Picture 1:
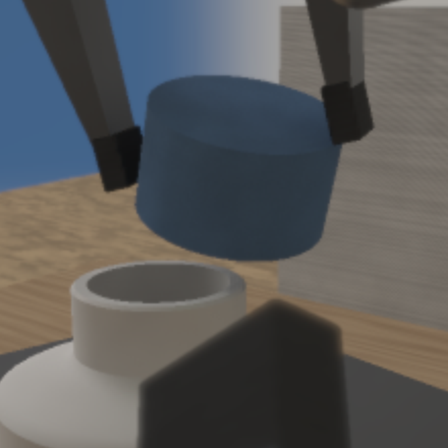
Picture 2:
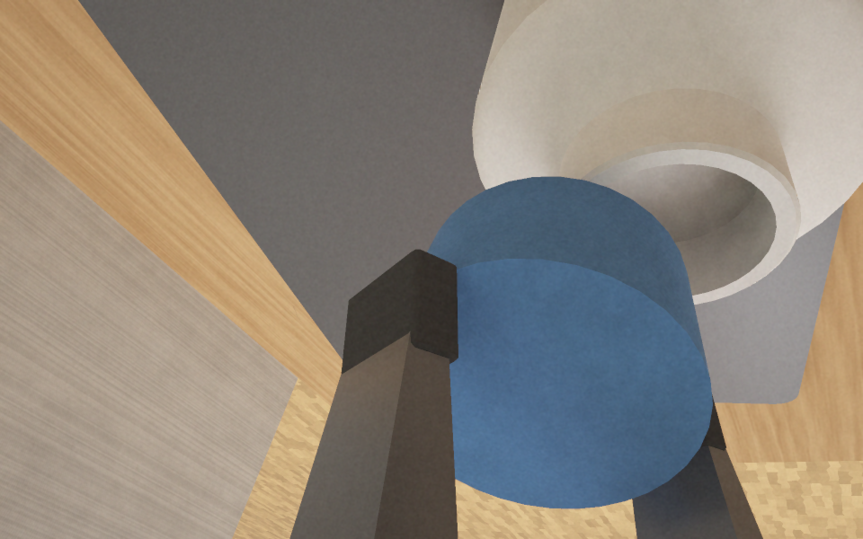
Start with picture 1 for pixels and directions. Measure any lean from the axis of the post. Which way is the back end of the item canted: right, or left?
It's canted right.
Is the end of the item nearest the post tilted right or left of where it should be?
left
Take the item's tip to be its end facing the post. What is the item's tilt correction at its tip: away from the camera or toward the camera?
The tip needs 15° toward the camera.
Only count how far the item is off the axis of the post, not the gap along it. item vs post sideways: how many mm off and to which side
19.6 mm, right
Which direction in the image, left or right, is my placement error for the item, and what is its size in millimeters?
Right, 19.6 mm
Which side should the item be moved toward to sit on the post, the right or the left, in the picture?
left
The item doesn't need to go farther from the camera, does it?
No, it doesn't.
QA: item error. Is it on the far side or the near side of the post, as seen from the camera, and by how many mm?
Far side, 13.1 mm
